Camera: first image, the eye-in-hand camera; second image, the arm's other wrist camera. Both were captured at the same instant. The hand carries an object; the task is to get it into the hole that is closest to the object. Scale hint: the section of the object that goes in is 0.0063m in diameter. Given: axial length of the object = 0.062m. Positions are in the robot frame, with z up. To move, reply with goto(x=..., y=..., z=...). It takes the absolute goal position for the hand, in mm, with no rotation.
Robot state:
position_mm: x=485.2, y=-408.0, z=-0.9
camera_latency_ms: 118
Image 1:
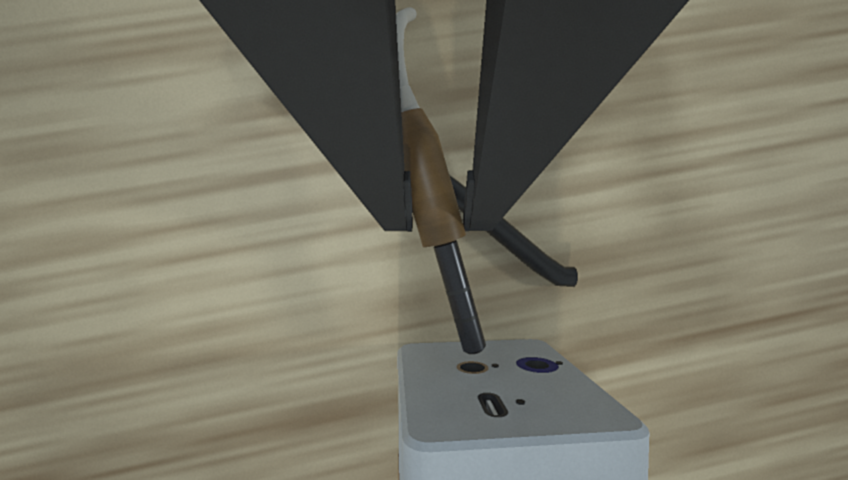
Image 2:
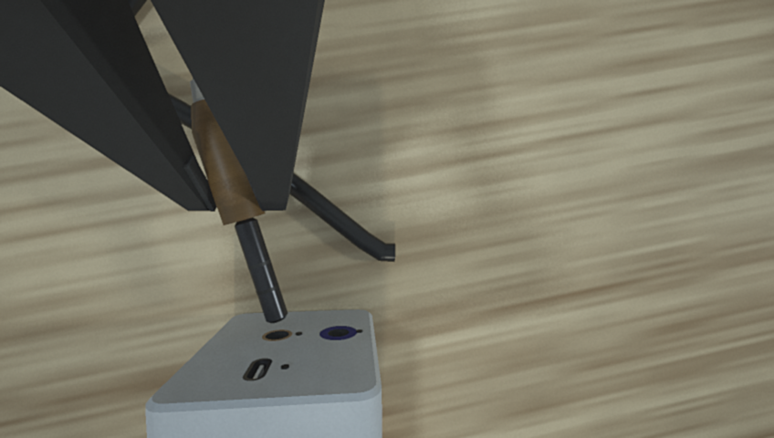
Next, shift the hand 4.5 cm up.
goto(x=485.2, y=-408.0, z=44.1)
